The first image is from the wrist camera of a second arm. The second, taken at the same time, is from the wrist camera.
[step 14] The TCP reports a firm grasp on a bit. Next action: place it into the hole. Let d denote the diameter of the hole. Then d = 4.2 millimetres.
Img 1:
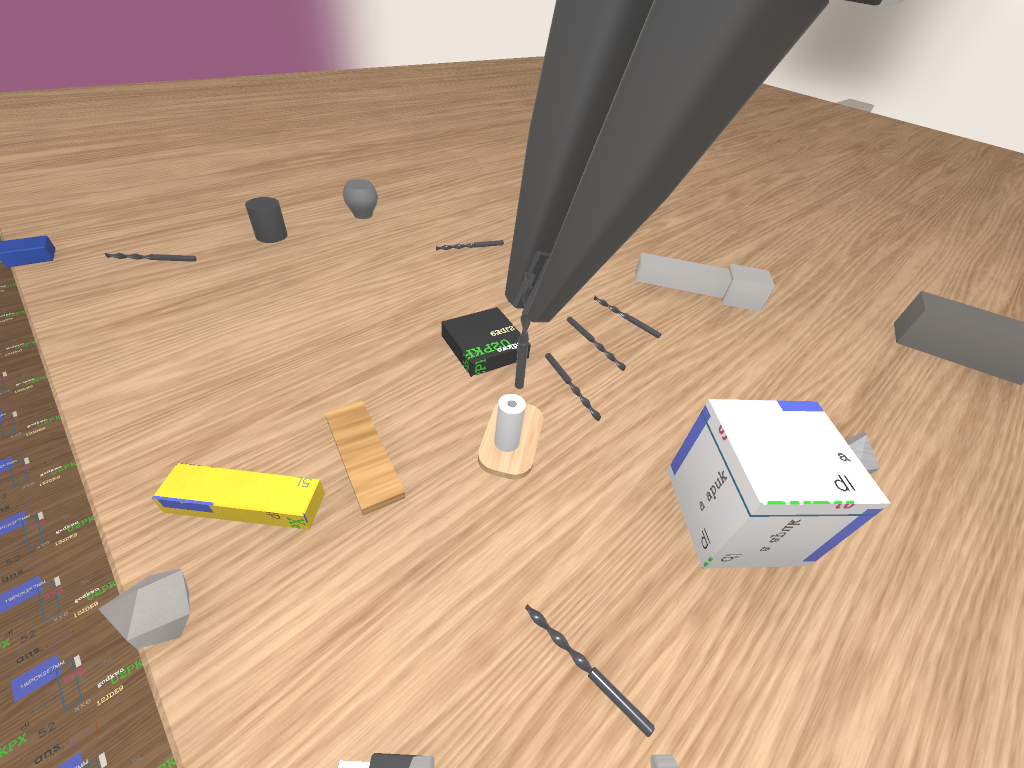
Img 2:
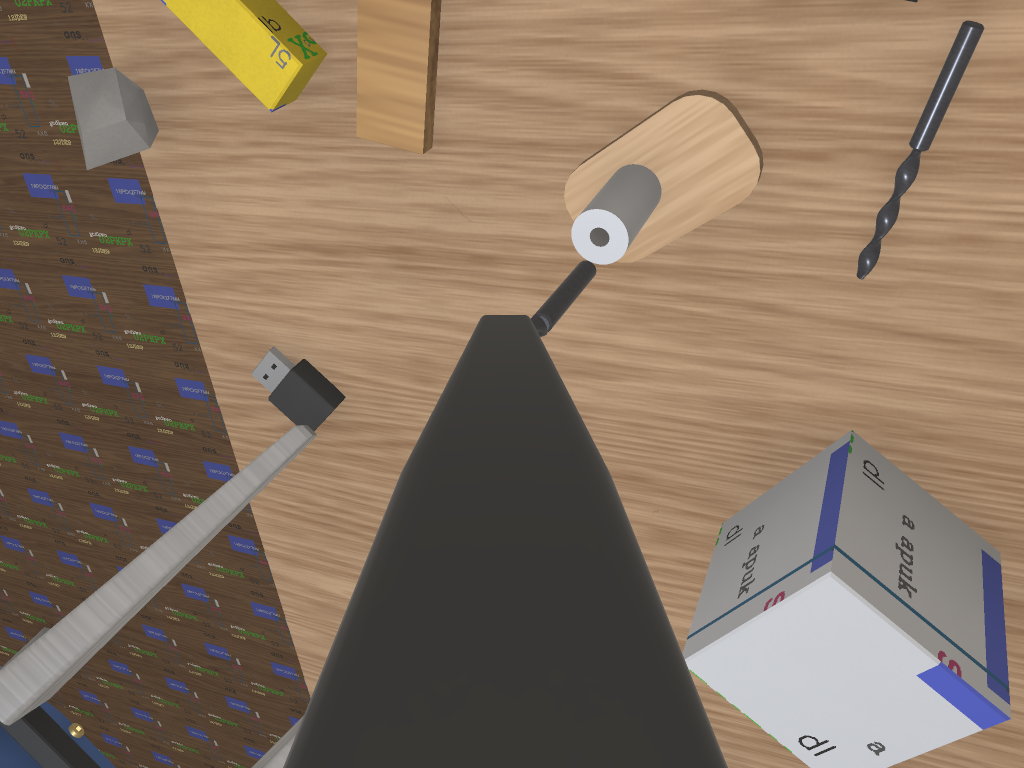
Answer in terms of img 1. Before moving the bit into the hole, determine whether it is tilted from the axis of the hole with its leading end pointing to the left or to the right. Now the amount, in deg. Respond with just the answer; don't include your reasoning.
right, 2.1°
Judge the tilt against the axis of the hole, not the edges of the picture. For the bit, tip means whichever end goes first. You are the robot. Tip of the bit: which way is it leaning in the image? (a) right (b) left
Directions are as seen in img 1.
a
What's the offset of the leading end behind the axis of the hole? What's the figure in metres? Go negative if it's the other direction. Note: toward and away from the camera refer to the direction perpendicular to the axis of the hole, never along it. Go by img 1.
-0.0003
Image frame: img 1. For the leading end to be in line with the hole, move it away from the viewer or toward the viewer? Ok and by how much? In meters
away, 0.0003 m
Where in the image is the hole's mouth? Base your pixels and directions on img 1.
(512, 403)
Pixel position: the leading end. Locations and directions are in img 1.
(519, 386)
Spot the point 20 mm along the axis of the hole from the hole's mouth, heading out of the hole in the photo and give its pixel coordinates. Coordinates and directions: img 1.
(516, 370)
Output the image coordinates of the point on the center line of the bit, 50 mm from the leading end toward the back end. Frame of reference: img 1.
(528, 284)
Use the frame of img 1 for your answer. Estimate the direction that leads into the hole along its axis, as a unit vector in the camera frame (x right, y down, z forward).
[-0.10, 0.71, 0.70]
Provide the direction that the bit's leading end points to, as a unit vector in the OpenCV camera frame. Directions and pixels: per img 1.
[-0.06, 0.71, 0.70]
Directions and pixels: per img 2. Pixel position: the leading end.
(587, 269)
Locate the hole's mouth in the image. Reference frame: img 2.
(599, 237)
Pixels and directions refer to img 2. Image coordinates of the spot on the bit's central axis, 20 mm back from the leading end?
(549, 313)
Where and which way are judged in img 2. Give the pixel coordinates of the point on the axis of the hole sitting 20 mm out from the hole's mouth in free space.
(567, 279)
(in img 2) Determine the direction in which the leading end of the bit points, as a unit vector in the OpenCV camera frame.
[0.40, -0.49, 0.77]
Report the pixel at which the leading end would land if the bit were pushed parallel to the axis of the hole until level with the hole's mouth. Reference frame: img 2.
(604, 245)
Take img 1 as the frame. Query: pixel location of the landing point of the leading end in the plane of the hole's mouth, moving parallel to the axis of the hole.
(516, 404)
